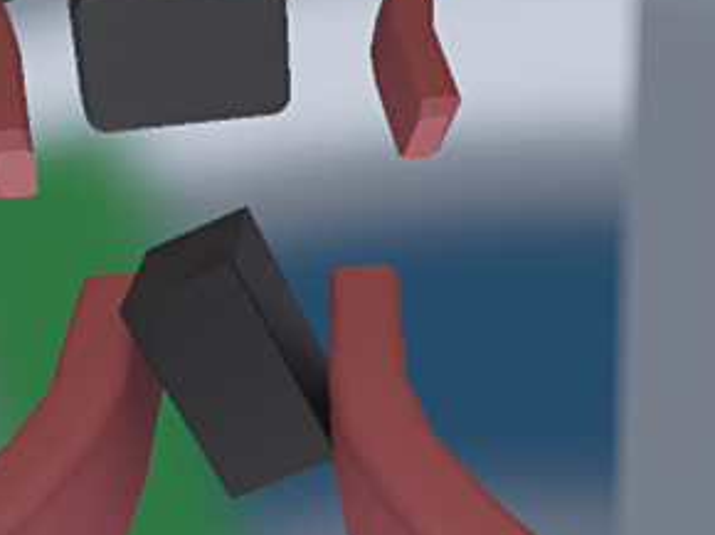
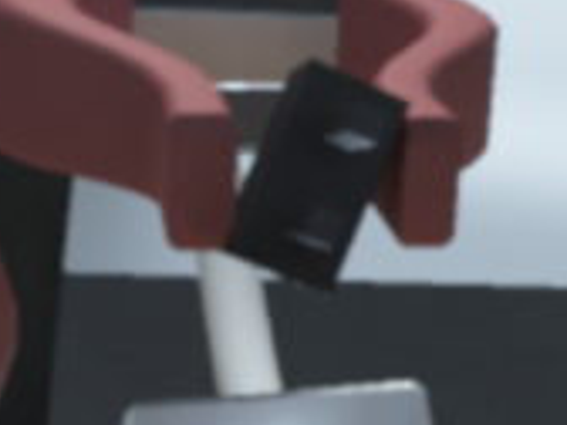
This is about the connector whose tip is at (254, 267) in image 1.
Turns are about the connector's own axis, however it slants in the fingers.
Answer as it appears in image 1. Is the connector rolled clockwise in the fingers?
no

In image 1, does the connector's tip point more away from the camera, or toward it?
away
